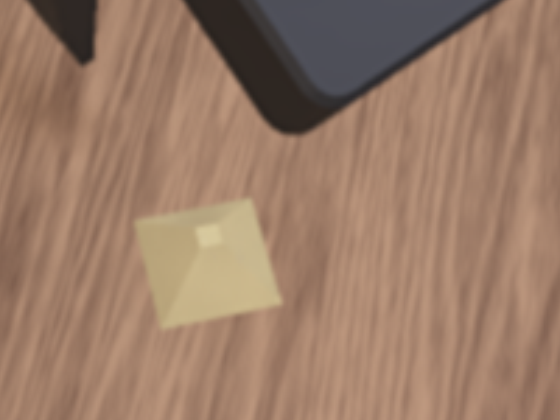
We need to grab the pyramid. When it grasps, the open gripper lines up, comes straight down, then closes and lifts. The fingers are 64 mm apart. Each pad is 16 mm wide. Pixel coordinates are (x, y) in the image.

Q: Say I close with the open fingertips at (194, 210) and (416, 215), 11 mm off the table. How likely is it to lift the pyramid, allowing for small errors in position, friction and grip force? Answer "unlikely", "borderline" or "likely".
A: unlikely
